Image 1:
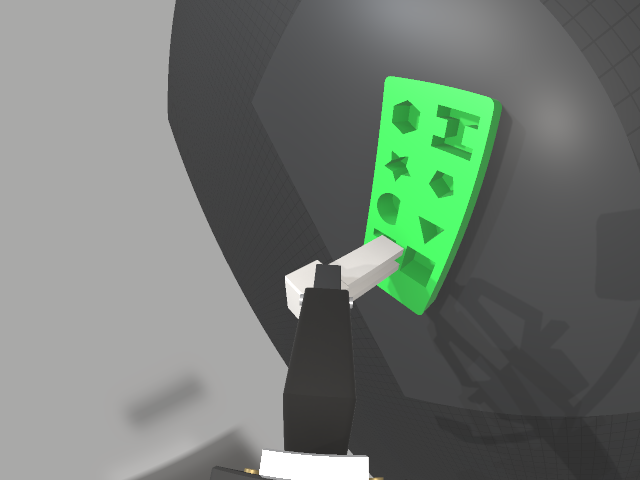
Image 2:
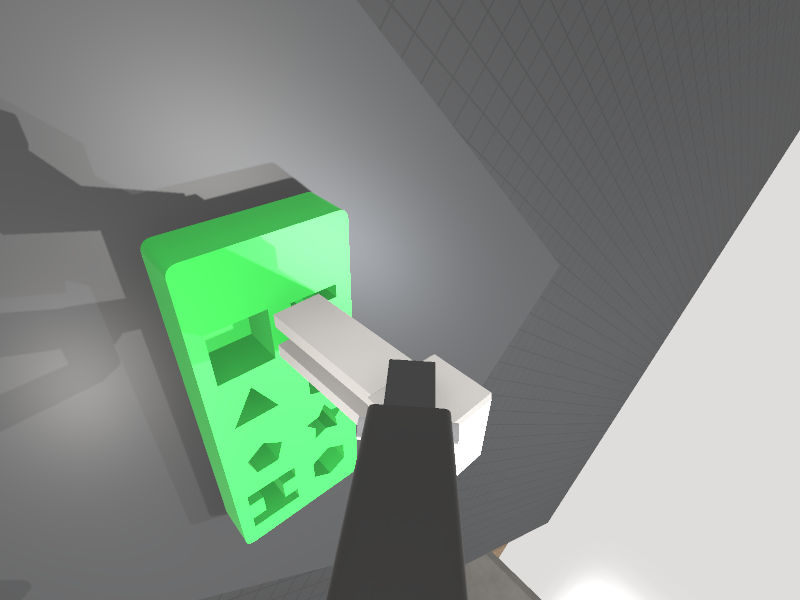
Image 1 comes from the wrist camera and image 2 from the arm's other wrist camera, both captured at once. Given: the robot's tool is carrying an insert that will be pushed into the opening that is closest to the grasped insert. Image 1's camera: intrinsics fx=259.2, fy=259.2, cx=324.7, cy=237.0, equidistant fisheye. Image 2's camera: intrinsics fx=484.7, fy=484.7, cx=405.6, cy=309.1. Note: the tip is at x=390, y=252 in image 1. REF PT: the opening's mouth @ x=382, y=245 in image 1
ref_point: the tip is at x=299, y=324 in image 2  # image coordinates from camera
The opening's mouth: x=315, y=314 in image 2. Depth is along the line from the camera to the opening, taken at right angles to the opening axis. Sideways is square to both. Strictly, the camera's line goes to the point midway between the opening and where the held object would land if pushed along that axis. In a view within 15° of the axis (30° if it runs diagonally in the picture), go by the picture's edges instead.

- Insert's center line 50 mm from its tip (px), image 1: x=335, y=286
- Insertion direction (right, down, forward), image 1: [0.75, -0.37, 0.55]
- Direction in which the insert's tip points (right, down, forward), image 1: [0.77, -0.36, 0.52]
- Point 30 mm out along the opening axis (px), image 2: x=366, y=356
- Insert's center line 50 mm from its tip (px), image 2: x=394, y=401
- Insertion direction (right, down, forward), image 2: [-0.67, -0.46, 0.58]
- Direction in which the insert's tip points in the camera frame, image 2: [-0.70, -0.44, 0.56]
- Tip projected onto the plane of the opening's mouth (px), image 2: x=296, y=322
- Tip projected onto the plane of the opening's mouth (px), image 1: x=391, y=251
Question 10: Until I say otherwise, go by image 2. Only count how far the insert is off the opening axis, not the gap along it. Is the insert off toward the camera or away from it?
toward
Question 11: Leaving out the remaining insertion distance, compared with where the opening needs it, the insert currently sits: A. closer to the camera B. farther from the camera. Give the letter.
A
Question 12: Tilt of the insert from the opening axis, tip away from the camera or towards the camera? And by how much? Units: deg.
Towards, 1°
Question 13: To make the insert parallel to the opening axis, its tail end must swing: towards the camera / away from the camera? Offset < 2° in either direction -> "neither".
neither
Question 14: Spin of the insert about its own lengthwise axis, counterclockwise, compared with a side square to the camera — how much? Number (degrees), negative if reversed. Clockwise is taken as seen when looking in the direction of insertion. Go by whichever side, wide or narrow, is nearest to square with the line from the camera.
-33
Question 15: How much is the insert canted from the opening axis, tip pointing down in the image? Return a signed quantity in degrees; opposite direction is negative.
2
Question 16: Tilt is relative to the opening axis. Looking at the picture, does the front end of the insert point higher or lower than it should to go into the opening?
lower
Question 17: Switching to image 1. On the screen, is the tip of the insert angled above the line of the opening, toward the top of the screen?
No
